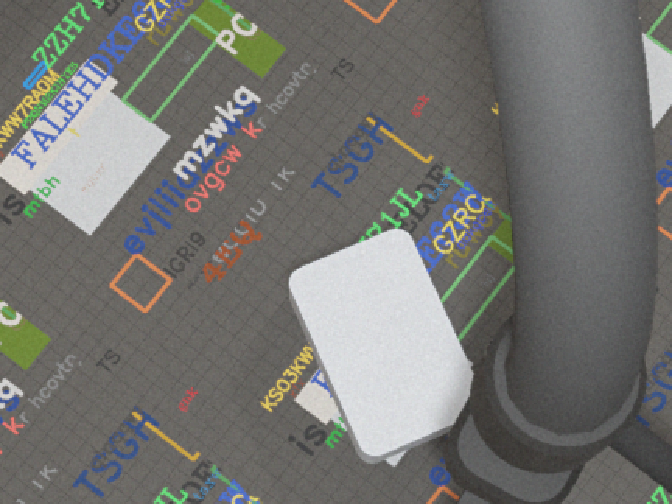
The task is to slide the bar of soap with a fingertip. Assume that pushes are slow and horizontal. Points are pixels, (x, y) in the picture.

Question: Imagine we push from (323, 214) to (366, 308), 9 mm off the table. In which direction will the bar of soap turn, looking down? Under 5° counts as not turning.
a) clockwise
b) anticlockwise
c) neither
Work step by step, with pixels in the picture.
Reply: In the picture, it goes mostly down.
The center of mass is at (384, 346).
The push's line passes through the center of mass.
Pushing down, through the center of mass, slides it with almost no turn.
Answer: c
